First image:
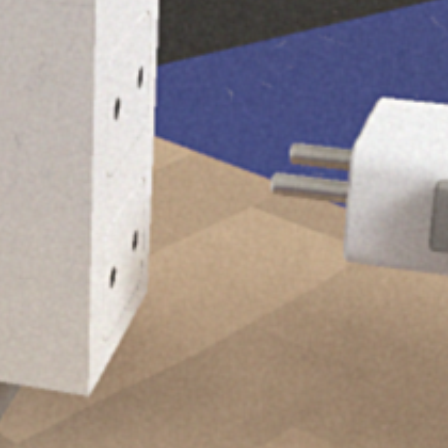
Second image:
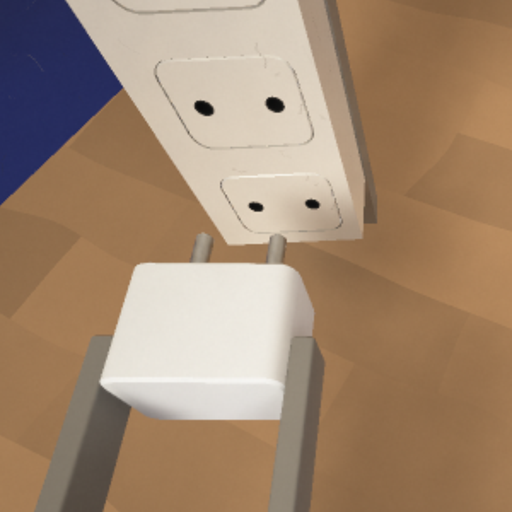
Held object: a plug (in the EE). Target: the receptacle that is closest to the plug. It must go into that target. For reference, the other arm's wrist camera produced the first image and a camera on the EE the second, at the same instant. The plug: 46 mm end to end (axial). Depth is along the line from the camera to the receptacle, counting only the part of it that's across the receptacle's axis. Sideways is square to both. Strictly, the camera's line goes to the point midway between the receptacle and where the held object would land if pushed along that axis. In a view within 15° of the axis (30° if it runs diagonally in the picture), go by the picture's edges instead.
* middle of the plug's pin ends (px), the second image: (242, 237)
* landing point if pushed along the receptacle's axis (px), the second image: (256, 143)
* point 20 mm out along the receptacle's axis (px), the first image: (222, 103)
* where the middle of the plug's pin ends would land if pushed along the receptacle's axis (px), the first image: (127, 148)
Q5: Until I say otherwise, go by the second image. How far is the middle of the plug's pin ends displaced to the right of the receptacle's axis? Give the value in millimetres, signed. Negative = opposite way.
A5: +6
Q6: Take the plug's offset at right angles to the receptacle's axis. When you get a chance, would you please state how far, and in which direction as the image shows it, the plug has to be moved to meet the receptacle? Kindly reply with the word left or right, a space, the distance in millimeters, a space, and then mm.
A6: left 6 mm
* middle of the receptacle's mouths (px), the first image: (129, 92)
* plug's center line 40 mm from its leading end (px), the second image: (213, 377)
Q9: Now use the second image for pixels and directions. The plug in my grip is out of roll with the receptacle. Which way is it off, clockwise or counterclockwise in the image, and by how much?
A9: Clockwise, by 3°.
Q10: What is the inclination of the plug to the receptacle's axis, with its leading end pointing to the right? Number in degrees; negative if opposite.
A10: +2
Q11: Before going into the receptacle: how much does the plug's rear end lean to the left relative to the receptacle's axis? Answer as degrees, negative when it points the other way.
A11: +2
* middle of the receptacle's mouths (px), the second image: (239, 106)
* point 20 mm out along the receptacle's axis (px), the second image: (229, 162)
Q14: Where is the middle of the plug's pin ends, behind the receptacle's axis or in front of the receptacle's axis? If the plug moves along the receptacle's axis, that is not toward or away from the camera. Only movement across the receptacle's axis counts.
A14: behind
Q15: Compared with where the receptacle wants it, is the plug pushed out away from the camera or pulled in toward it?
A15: Pushed out
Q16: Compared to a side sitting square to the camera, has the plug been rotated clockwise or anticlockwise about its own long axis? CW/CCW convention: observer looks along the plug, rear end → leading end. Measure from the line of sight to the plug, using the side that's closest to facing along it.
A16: anticlockwise
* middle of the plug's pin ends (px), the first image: (282, 168)
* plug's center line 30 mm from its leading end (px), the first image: (427, 185)
